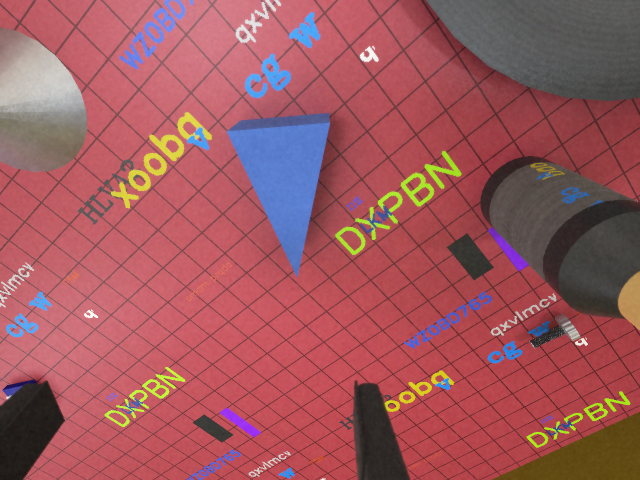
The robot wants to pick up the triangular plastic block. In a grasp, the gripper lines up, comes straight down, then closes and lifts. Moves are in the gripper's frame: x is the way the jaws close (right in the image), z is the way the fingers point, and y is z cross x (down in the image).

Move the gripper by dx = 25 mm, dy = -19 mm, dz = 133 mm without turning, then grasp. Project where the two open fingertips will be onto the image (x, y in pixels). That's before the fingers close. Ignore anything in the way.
[233, 190] and [381, 189]

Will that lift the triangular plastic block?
Yes

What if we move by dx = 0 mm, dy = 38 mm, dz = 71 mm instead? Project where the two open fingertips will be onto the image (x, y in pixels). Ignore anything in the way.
[169, 339] and [341, 338]

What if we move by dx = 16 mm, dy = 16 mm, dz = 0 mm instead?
[124, 437] and [404, 437]

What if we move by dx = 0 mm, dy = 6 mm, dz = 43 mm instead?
[129, 324] and [345, 324]
